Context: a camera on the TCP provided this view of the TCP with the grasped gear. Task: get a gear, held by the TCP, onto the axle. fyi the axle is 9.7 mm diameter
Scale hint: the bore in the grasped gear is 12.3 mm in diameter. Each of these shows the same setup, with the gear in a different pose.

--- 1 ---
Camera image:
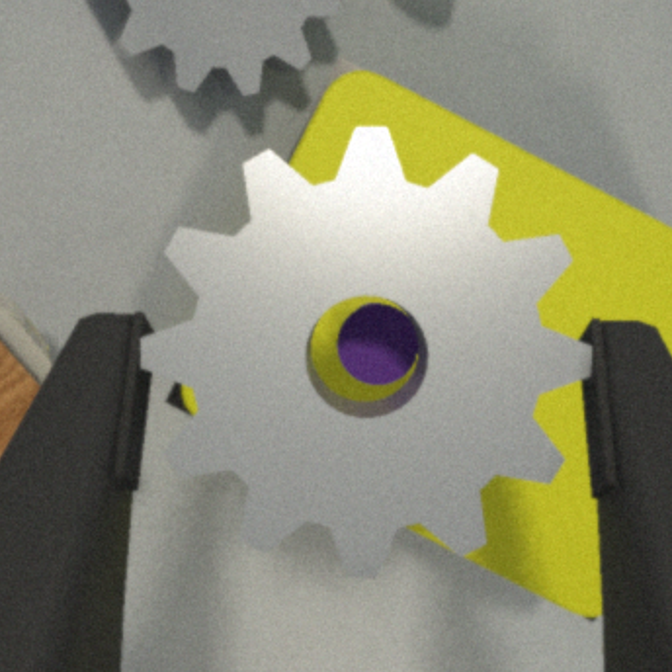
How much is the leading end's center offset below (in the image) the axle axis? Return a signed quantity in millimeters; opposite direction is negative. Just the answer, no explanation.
0.3
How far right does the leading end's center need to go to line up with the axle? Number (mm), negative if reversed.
1.5
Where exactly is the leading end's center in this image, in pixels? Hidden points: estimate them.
[364, 348]
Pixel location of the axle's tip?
[378, 344]
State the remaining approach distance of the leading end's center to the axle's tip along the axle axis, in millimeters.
Can't tell exactly when looking along the axis: probably 0 to 5 mm. A look from the side would settle it.

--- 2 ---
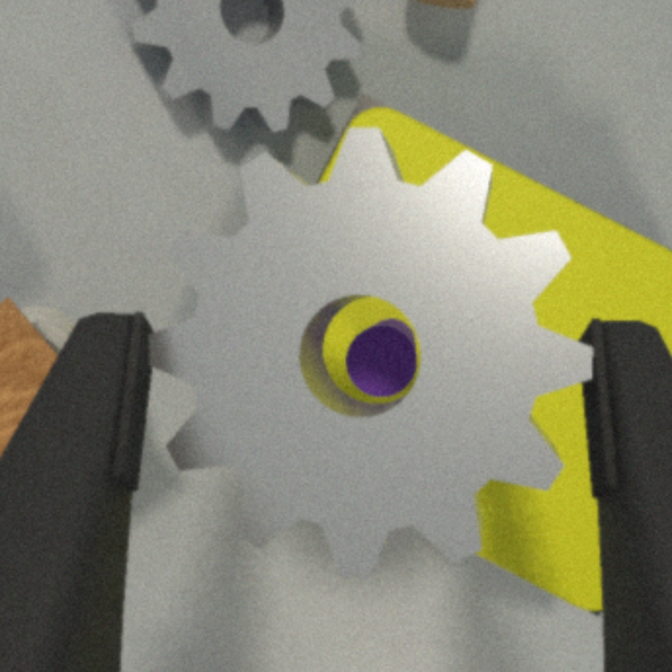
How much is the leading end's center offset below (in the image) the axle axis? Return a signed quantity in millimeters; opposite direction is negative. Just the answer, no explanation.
-2.5
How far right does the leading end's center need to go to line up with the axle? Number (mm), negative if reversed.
0.0
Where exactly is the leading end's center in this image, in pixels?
[375, 350]
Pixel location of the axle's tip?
[381, 361]
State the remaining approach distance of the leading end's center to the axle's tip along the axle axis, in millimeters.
Can't tell exactly when looking along the axis: probably 8 to 20 mm. A look from the side would settle it.

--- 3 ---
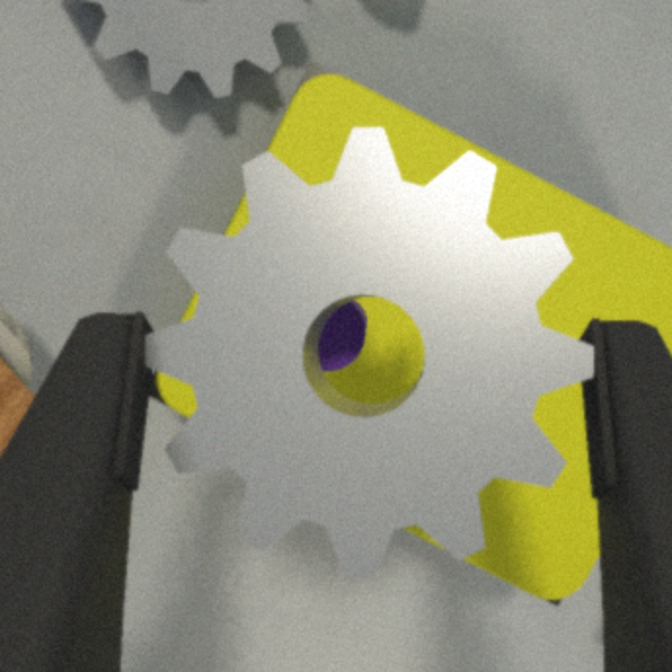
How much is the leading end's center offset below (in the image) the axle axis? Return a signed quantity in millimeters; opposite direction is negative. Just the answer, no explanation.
1.7
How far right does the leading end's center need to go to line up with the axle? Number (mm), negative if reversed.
-5.6
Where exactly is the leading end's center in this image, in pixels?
[371, 350]
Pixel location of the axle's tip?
[327, 332]
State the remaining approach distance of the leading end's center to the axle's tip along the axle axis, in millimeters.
Can't tell exactly when looking along the axis: probably 0 to 11 mm. A look from the side would settle it.

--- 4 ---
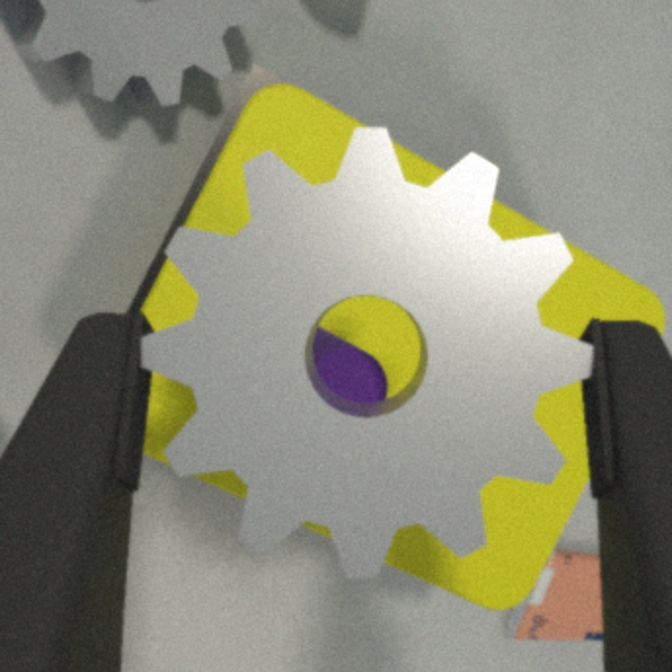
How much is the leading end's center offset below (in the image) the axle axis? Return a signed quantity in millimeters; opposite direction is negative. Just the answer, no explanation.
-5.1
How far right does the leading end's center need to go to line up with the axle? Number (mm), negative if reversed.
-1.3
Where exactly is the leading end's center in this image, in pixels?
[366, 349]
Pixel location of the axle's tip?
[348, 387]
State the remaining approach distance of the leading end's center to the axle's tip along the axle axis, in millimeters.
Can't tell exactly when looking along the axis: probably 0 to 6 mm. A look from the side would settle it.

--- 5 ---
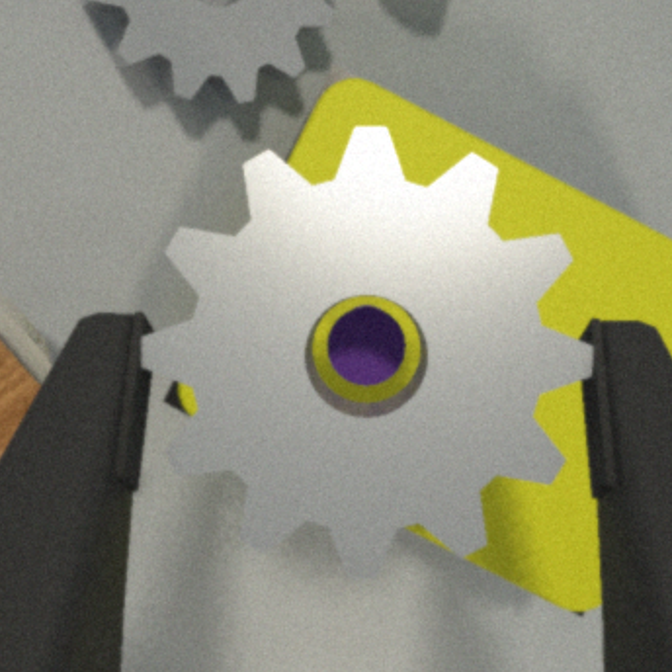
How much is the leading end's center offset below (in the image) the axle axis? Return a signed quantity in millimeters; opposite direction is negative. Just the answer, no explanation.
0.0
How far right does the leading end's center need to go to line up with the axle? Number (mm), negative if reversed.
0.0
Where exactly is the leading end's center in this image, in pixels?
[366, 349]
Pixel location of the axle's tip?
[366, 346]
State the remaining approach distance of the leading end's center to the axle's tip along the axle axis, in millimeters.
Can't tell exactly when looking along the axis: probably 0 to 9 mm. A look from the side would settle it.

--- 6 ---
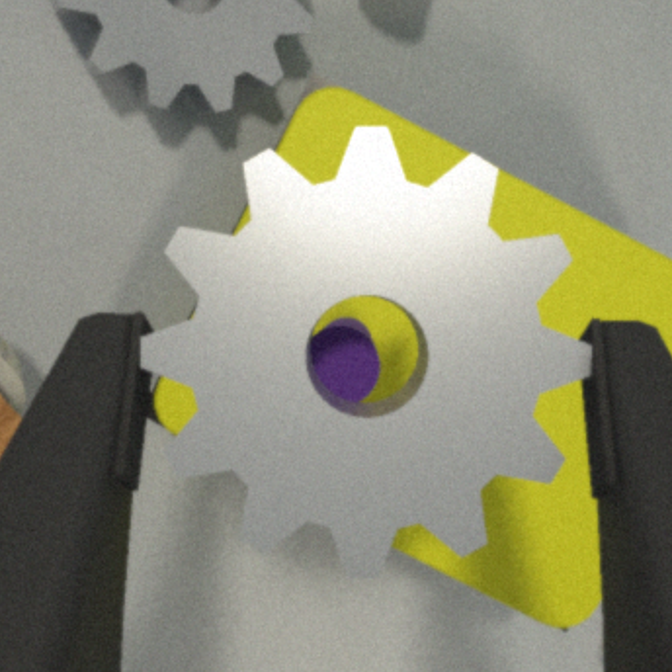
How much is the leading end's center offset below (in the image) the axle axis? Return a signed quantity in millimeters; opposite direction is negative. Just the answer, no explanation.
-2.3
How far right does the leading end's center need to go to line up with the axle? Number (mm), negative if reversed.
-2.9
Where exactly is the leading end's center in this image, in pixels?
[364, 349]
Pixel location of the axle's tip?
[339, 366]
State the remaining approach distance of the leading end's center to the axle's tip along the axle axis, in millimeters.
Can't tell exactly when looking along the axis: probably 0 to 6 mm. A look from the side would settle it.

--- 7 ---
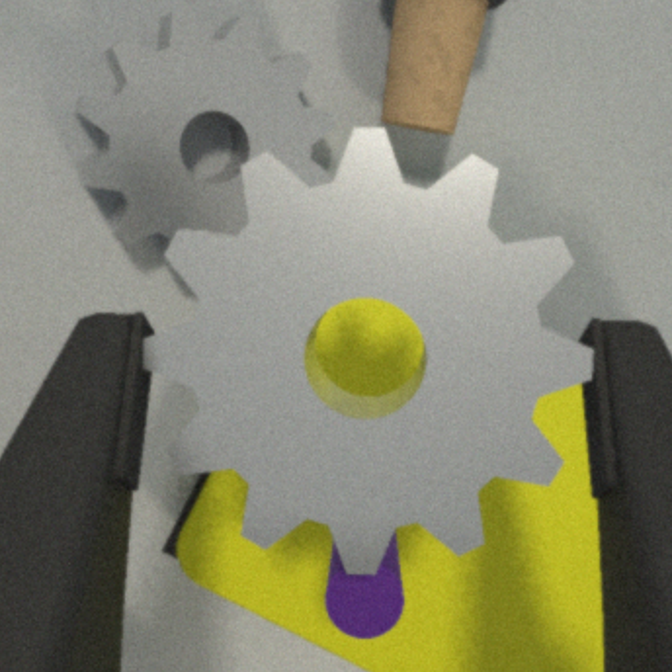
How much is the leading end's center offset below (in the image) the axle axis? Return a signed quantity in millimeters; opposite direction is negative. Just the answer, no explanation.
-31.6
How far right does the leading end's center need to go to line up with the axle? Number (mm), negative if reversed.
-0.5
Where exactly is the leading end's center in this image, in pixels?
[369, 344]
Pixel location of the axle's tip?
[364, 600]
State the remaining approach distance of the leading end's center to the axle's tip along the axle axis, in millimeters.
4.7 mm

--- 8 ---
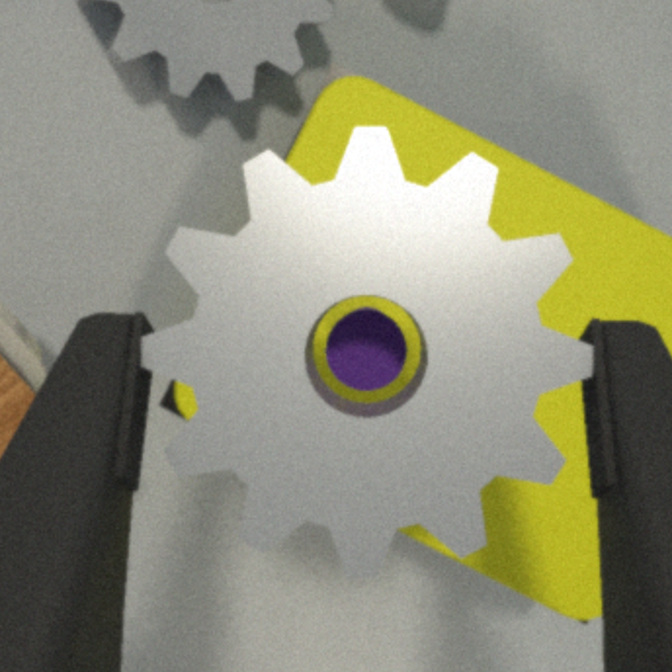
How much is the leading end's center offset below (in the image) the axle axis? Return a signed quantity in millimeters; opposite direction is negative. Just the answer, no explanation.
-0.3
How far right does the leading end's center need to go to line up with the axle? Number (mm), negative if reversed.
-0.1
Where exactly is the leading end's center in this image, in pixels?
[366, 349]
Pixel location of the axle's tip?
[366, 350]
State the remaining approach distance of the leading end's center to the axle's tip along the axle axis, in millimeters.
Can't tell exactly when looking along the axis: probably 0 to 6 mm. A look from the side would settle it.
